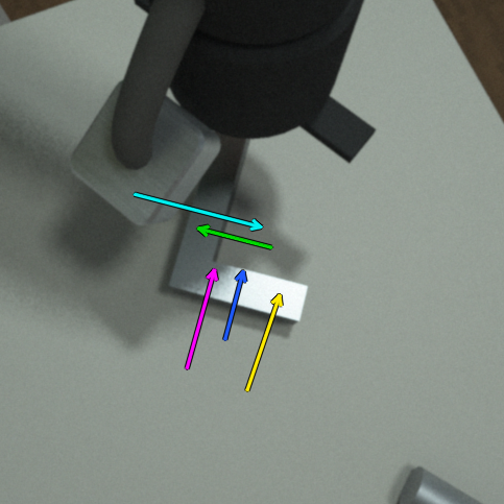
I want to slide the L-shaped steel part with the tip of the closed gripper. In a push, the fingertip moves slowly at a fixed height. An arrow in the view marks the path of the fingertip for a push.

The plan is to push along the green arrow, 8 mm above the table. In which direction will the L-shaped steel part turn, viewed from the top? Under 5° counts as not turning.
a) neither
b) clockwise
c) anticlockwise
a
